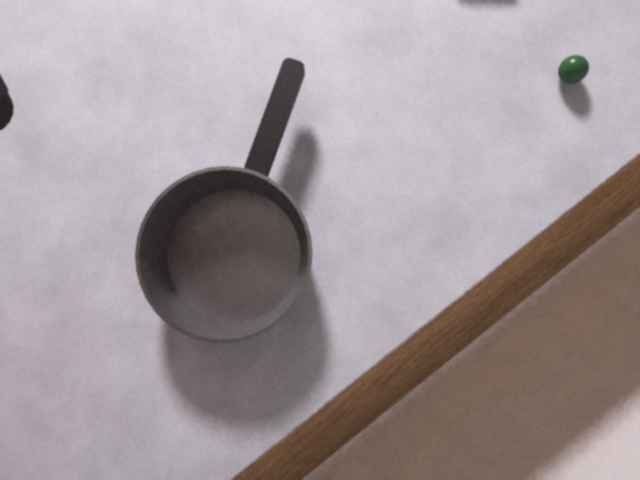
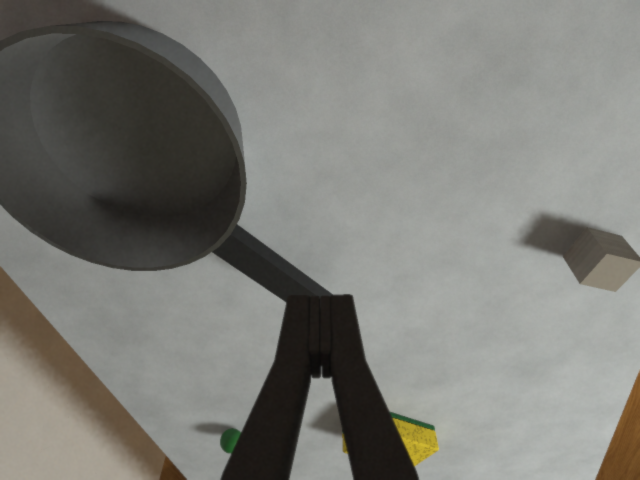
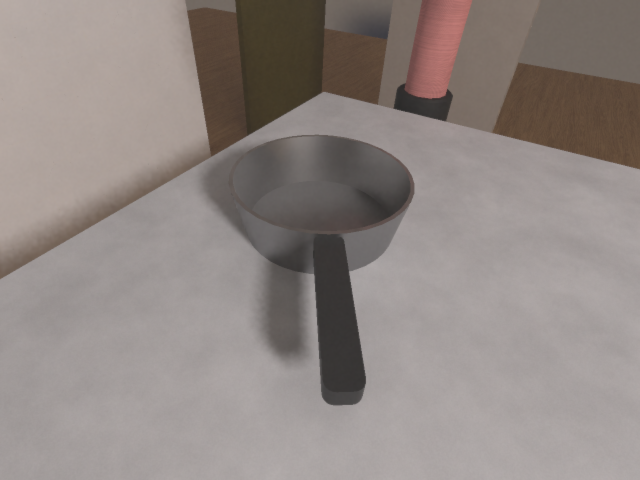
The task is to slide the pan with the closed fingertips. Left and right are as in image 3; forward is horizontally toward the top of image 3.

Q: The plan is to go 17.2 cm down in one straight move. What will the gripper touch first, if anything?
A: Nothing
